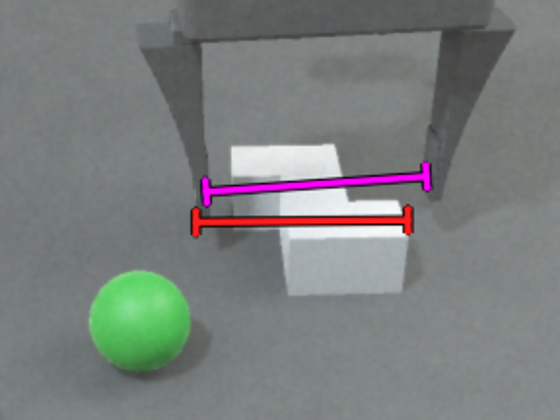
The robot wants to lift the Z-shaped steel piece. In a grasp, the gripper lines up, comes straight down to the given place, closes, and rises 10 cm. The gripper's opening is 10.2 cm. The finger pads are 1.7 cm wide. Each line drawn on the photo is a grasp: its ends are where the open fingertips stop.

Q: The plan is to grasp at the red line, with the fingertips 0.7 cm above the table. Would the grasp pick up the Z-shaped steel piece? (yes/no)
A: yes
